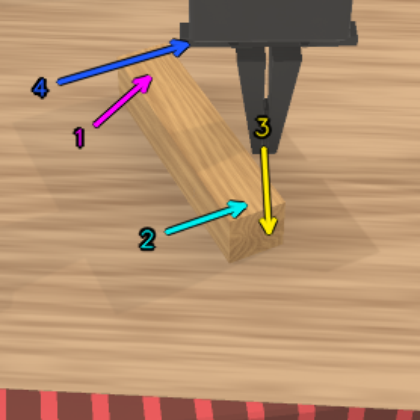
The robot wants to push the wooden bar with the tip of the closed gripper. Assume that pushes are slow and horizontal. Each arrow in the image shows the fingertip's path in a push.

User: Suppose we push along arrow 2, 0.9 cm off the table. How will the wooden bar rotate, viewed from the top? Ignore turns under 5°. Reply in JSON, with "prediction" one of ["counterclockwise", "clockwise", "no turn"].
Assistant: {"prediction": "counterclockwise"}
